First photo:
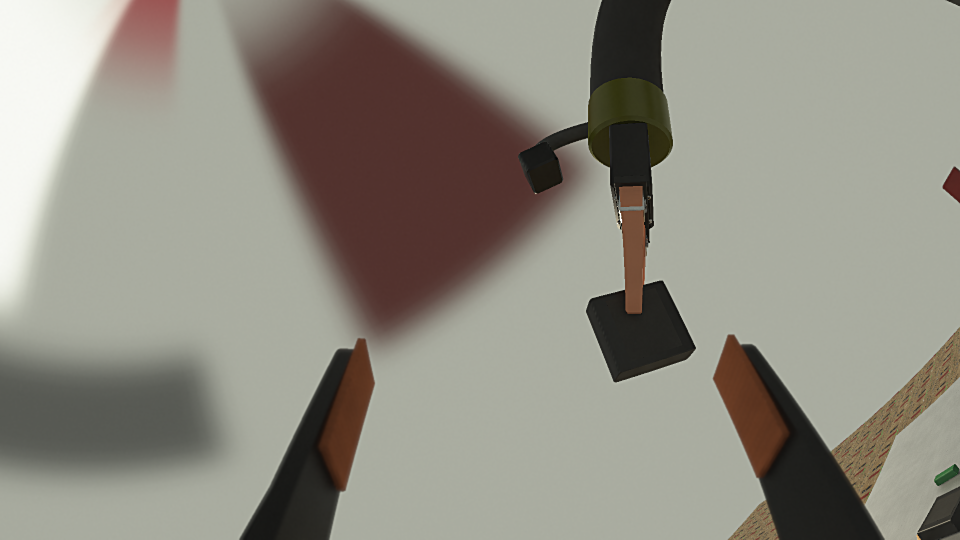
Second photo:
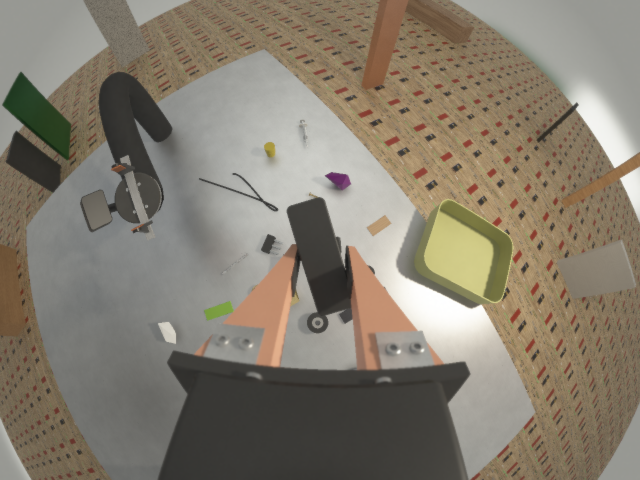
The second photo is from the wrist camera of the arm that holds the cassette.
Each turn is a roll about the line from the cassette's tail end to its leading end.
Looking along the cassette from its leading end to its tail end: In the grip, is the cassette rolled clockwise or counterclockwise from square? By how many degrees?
19° clockwise

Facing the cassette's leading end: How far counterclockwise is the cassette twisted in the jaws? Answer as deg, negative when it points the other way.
-19

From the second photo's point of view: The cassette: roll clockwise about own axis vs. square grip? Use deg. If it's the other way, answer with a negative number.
-19

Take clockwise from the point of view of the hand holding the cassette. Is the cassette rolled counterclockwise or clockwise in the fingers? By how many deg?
19° counterclockwise
